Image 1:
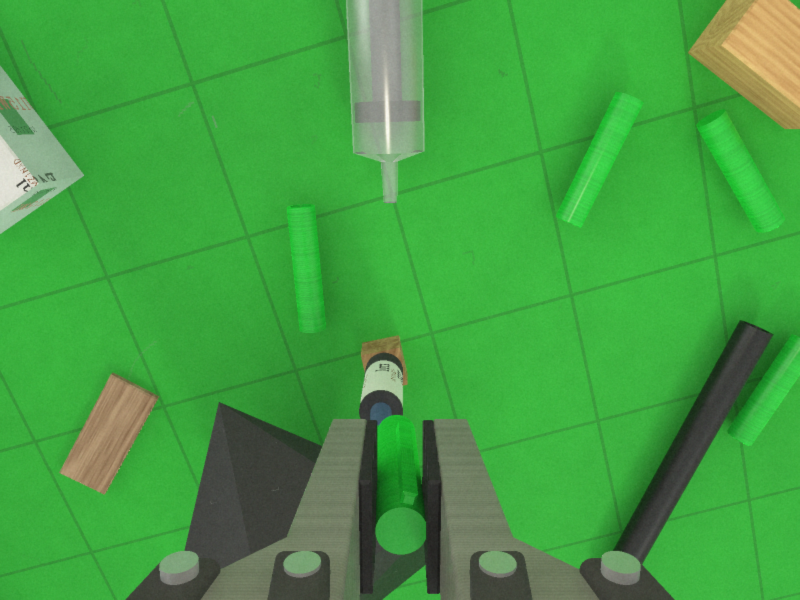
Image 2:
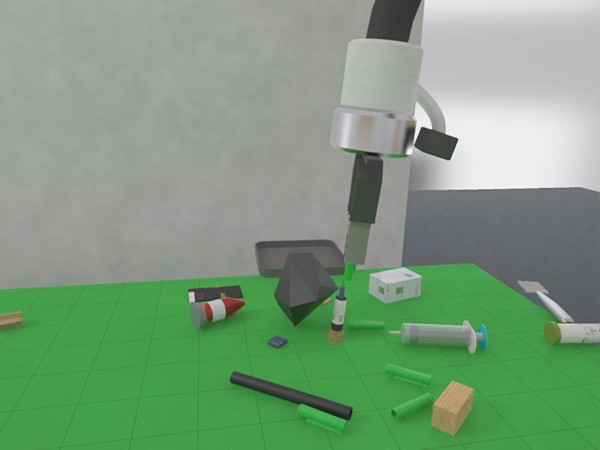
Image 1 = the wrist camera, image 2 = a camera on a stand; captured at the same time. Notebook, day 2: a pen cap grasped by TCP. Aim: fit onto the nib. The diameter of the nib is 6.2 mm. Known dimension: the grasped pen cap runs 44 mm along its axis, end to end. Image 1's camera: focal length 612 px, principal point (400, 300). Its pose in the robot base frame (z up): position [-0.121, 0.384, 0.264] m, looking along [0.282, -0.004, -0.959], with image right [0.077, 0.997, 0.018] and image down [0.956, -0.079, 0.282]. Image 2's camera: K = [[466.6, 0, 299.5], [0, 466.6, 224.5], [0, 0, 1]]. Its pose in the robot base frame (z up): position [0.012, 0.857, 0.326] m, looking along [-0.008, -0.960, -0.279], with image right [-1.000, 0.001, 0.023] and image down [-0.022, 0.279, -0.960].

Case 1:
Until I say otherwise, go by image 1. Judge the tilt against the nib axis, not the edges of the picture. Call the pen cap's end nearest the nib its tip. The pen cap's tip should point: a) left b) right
b

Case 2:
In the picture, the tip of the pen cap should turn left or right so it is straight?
right

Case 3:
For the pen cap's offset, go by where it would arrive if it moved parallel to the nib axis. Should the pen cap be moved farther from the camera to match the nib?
Yes

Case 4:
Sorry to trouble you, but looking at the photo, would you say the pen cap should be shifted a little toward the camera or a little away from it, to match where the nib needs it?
away
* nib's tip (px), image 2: (343, 279)
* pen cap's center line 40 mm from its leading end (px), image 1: (400, 519)

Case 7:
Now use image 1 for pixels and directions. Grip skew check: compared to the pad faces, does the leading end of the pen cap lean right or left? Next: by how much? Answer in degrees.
left, 2°
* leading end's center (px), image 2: (347, 280)
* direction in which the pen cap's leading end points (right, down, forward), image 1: [-0.03, -0.20, 0.98]
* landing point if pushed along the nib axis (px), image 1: (396, 429)
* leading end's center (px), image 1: (396, 432)
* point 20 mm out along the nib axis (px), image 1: (375, 482)
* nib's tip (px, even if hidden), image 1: (378, 444)
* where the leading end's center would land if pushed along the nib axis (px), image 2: (347, 281)
